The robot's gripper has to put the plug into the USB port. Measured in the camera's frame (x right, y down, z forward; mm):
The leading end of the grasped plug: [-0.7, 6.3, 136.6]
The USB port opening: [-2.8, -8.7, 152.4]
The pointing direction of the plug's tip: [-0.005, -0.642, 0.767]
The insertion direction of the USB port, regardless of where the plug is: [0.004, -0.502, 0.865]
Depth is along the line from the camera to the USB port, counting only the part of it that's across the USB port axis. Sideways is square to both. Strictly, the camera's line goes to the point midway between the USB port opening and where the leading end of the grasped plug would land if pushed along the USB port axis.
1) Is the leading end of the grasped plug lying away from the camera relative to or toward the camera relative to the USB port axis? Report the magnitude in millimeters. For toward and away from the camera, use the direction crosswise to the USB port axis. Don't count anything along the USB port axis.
5.0 mm away

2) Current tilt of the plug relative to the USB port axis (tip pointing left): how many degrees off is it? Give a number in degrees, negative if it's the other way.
+1

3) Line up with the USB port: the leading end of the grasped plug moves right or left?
left

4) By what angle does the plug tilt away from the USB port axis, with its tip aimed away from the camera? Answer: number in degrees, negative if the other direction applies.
-10
